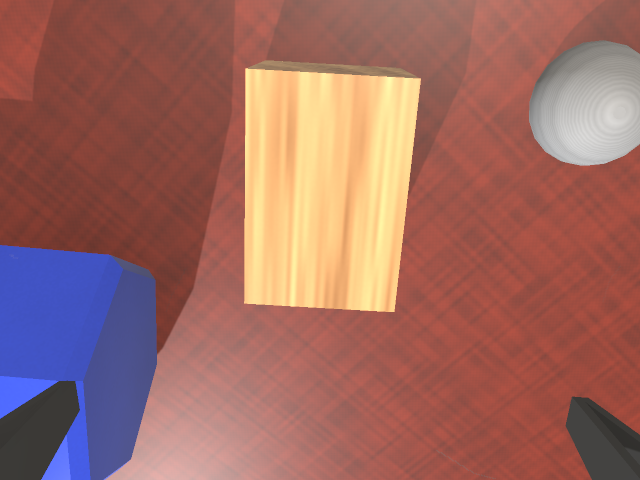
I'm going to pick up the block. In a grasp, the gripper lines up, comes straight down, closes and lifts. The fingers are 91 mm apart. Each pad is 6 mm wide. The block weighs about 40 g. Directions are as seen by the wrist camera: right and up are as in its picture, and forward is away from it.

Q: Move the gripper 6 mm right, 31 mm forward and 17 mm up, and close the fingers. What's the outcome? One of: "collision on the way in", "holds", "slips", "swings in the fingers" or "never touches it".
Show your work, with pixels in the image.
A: Open fingertips: [160, 289] and [537, 300]
Their height above the table: 31 mm
Way in: clear.
The fingers overlap it by 4 mm from their tips.
Width at the pads: 35 mm
Once gripped, the pads press on it head-on.
Weight: about 40 g
Center of mass: [326, 179], 25 mm horizontally from the middle of where it's gripped
The pads can hold that.
Answer: holds

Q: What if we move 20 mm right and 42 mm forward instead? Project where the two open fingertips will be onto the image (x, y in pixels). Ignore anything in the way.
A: [223, 350] and [572, 361]

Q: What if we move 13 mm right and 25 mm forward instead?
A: [180, 365] and [575, 377]

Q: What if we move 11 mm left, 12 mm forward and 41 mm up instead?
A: [51, 182] and [489, 194]

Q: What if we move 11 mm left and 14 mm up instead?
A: [21, 321] and [511, 335]

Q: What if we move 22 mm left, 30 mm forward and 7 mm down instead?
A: [42, 388] and [420, 400]
